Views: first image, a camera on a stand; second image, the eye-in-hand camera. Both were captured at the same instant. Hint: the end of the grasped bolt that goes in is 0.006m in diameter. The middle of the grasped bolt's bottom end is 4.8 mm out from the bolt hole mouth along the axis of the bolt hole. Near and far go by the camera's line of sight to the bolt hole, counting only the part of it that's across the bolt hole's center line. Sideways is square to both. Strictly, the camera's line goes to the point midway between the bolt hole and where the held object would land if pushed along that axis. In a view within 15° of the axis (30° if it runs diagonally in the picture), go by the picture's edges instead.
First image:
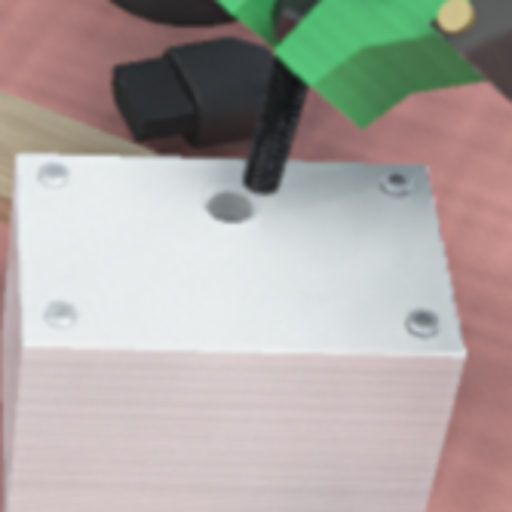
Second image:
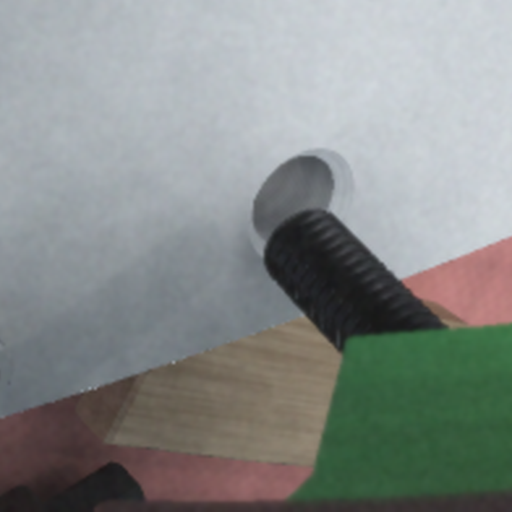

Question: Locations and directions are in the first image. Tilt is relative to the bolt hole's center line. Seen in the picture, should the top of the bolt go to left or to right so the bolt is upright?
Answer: left

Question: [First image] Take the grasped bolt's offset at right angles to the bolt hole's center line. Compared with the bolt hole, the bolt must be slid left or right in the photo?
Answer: Left

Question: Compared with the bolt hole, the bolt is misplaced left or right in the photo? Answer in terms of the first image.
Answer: Right

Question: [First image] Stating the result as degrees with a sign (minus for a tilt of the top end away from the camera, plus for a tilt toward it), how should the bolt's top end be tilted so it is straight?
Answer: +4.9°

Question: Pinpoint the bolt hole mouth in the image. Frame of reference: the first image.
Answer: [230, 203]

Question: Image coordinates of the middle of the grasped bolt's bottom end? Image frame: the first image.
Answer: [260, 184]

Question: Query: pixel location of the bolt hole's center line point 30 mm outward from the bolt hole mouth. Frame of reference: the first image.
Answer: [255, 48]

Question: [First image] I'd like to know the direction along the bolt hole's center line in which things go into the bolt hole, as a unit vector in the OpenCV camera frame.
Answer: [-0.03, 0.70, 0.71]

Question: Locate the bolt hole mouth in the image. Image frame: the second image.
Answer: [302, 206]

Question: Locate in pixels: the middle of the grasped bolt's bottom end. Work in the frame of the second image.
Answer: [300, 243]

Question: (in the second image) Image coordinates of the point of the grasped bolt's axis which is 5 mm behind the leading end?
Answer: [341, 286]

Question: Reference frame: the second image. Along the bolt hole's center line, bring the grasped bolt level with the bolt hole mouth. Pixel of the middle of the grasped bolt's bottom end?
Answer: [258, 210]

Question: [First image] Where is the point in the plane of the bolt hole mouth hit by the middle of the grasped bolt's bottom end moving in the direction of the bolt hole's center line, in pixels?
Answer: [256, 207]

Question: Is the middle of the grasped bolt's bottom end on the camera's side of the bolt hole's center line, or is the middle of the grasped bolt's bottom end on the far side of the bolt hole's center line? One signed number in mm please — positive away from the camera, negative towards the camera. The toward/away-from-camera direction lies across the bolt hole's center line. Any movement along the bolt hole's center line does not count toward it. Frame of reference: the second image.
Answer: -3.3

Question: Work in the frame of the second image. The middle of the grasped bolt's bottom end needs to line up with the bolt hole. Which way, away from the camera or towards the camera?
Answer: away
